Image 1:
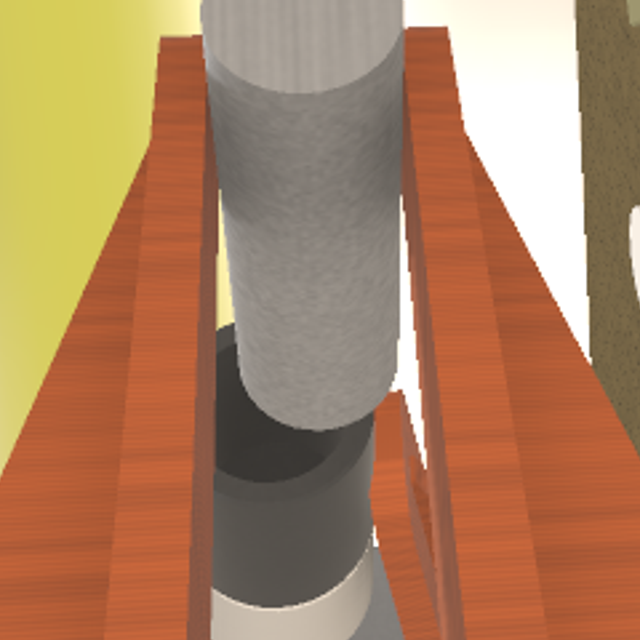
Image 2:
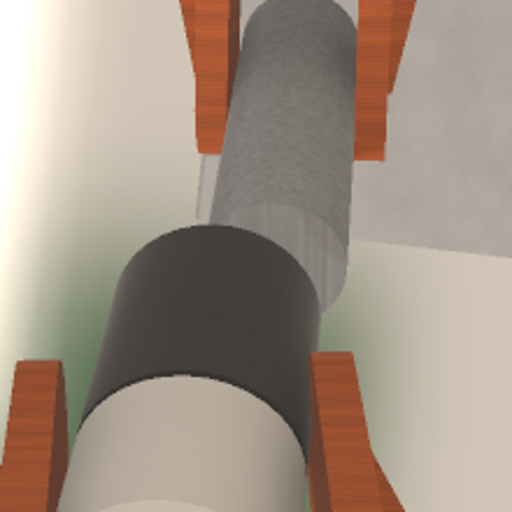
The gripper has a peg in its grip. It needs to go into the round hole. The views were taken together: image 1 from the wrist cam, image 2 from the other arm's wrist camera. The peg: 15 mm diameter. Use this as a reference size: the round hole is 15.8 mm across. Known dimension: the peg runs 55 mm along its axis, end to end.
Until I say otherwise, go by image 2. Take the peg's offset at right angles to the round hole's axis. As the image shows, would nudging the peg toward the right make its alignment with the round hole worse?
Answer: Yes
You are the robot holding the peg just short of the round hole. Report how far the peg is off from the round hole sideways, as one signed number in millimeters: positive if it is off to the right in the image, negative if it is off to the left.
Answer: +5.0 mm
